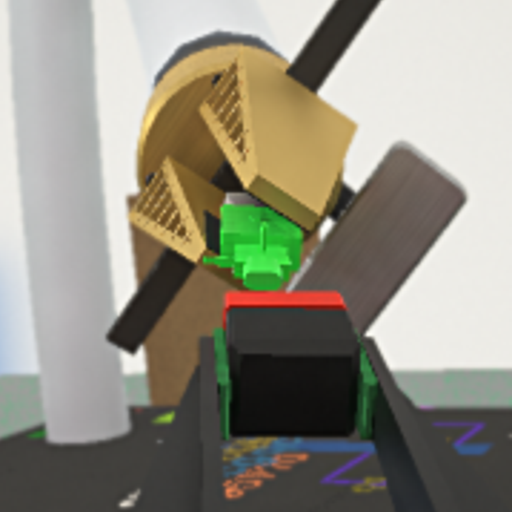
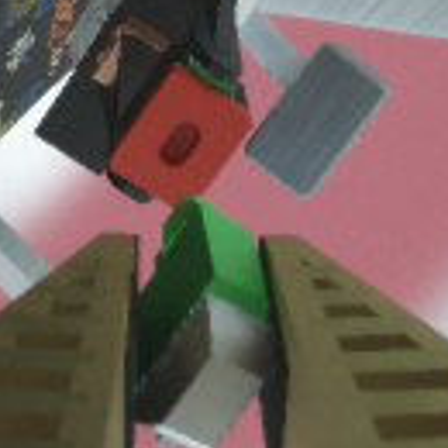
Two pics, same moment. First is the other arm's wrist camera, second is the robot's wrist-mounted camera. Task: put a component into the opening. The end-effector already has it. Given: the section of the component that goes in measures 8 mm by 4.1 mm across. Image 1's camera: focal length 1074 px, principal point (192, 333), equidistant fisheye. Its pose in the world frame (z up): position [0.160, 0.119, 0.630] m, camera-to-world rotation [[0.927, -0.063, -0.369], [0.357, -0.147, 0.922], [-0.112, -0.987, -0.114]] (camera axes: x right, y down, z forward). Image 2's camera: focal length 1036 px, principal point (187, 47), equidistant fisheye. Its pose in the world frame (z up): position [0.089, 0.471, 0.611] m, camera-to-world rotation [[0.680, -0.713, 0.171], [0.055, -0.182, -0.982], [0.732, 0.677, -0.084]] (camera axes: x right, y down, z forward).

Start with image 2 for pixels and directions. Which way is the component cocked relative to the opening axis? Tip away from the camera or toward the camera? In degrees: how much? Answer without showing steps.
Away, 1°
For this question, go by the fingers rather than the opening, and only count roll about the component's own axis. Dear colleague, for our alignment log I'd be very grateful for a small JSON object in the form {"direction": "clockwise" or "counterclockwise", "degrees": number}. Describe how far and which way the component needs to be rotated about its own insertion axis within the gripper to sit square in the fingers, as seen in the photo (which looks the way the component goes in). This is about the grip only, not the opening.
{"direction": "counterclockwise", "degrees": 30}
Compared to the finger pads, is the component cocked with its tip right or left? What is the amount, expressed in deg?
Left, 3°
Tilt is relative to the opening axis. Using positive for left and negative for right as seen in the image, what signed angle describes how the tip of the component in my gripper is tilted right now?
3°
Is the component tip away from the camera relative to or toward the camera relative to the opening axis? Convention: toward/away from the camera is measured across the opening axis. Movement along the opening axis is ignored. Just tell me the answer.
Away
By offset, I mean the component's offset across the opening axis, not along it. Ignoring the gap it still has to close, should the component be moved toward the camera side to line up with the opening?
Yes
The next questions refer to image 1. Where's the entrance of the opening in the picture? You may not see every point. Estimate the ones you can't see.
(281, 337)
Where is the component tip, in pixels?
(262, 281)
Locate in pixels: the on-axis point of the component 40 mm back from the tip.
(258, 220)
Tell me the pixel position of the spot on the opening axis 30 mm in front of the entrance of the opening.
(268, 282)
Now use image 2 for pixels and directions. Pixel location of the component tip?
(182, 219)
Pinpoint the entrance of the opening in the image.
(180, 144)
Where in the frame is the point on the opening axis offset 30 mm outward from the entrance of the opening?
(181, 214)
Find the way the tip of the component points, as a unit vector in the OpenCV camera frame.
[-0.07, -0.22, 0.97]
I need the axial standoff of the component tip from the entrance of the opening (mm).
27 mm
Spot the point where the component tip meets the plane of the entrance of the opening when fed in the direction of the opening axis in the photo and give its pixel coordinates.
(181, 155)
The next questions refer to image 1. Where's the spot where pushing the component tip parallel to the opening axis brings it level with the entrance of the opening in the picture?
(273, 330)
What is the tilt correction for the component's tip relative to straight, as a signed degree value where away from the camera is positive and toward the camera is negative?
-2°
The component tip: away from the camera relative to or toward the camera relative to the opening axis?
Toward
